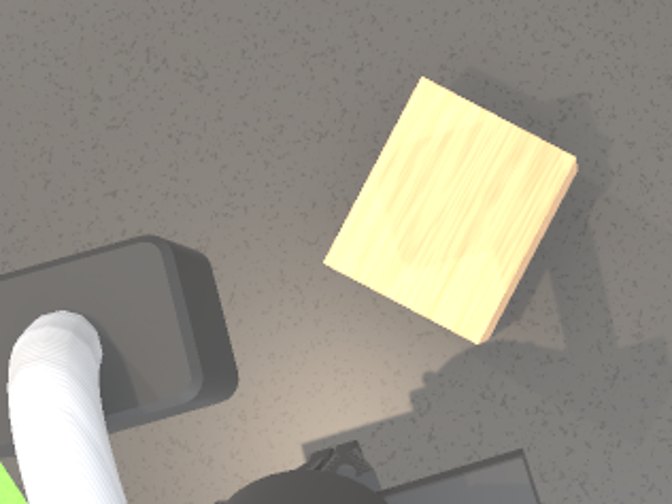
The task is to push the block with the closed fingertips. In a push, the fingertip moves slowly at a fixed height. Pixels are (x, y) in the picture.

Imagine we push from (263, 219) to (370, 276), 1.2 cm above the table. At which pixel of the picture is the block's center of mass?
(457, 214)

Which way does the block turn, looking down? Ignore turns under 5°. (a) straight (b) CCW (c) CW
b
